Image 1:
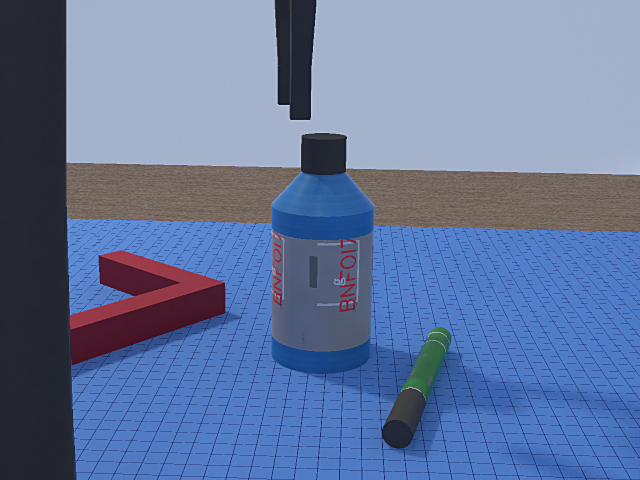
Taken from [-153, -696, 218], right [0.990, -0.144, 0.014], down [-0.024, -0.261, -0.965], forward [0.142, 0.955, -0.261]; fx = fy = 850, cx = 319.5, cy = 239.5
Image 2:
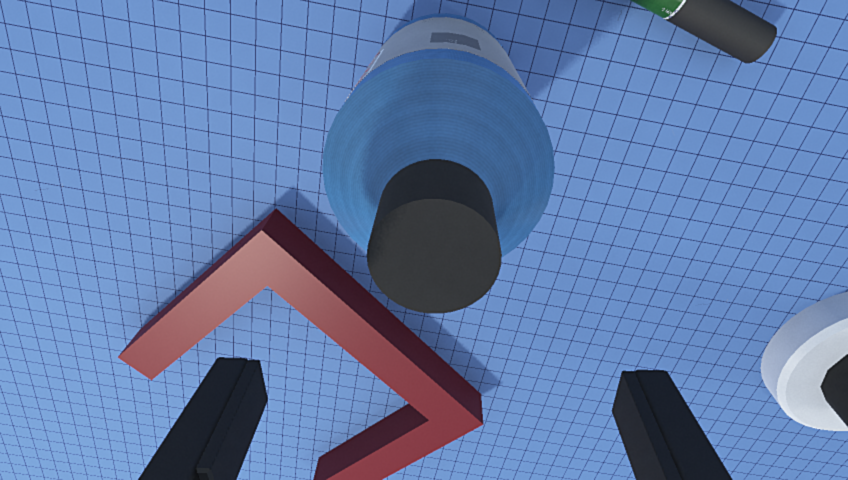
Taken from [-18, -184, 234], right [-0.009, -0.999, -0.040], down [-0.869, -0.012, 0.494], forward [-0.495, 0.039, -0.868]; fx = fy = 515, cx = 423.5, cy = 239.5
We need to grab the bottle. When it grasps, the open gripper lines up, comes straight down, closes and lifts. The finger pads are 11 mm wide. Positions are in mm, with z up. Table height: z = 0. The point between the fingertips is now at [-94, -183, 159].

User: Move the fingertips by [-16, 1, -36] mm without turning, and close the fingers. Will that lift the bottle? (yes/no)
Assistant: no

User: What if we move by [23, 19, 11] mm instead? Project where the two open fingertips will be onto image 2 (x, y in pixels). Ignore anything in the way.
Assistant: [104, 325] and [538, 337]

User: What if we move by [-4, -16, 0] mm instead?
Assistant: [346, 394] and [694, 405]

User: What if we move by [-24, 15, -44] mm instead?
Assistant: [273, 329] and [507, 336]

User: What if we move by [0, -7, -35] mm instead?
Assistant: [333, 282] and [605, 288]

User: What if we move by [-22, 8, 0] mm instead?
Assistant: [245, 451] and [560, 463]

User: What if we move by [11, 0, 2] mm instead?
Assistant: [253, 343] and [628, 354]

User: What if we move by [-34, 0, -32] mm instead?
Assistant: [318, 385] and [562, 393]
